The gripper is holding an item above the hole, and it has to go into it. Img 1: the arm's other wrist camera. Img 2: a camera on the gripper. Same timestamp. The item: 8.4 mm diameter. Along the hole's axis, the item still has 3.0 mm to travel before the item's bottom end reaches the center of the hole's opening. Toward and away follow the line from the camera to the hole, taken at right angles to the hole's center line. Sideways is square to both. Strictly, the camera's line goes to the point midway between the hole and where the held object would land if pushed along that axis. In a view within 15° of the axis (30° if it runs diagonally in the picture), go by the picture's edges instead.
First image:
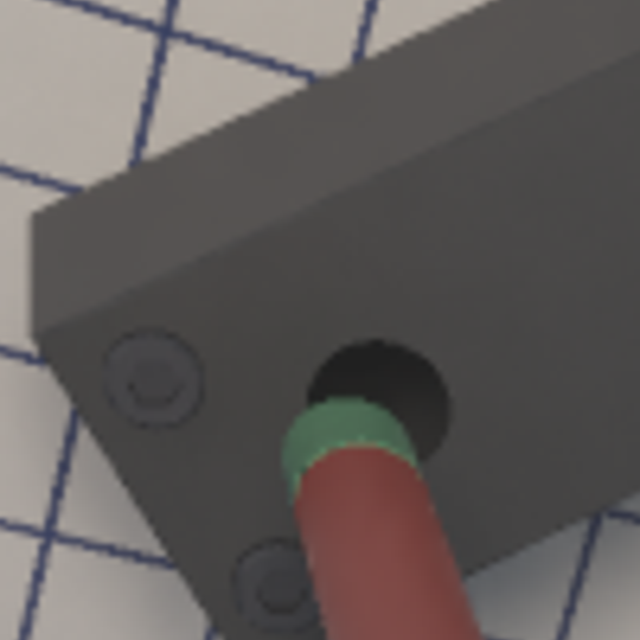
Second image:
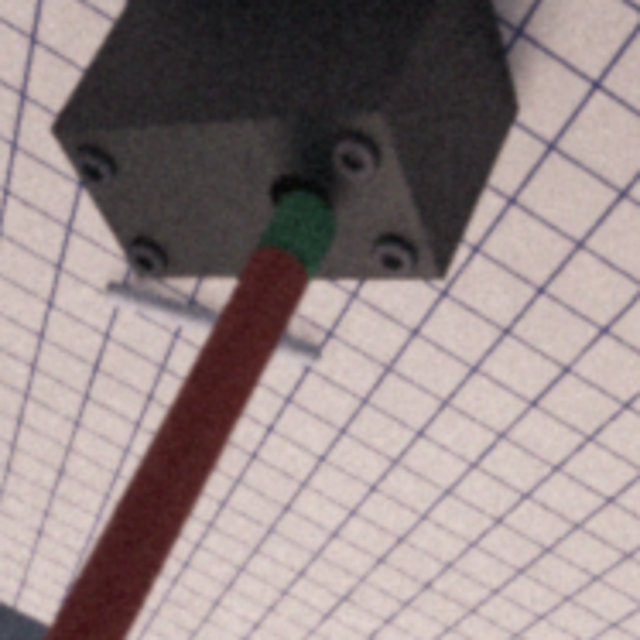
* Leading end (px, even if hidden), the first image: [346, 455]
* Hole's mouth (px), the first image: [379, 409]
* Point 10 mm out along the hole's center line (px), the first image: [392, 452]
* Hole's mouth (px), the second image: [301, 203]
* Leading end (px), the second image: [311, 212]
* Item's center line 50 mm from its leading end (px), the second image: [155, 506]
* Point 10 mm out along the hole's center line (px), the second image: [274, 257]
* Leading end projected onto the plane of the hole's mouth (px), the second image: [319, 196]
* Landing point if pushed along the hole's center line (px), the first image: [343, 442]
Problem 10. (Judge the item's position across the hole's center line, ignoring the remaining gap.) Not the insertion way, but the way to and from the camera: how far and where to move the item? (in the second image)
2.9 mm farther from the camera
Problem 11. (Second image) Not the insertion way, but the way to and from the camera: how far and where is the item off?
2.9 mm too close to the camera
